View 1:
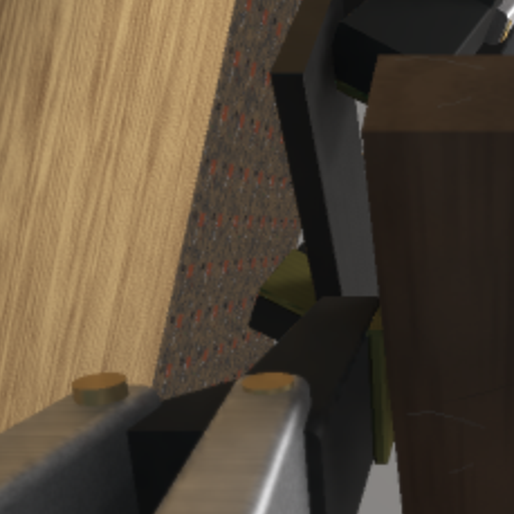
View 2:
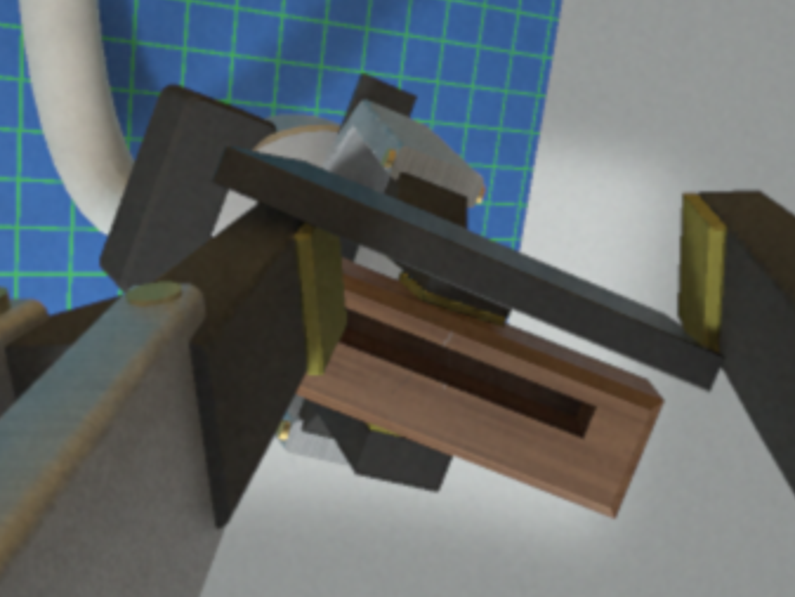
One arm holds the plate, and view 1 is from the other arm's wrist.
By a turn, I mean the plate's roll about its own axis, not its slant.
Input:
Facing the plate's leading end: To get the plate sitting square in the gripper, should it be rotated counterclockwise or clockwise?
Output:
clockwise
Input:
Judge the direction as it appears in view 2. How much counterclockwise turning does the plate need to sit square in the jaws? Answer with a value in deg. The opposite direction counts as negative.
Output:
24
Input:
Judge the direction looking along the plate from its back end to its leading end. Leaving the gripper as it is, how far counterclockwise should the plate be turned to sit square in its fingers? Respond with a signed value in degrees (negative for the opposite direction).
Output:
24
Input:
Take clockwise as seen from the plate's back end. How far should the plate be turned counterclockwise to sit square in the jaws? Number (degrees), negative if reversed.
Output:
24
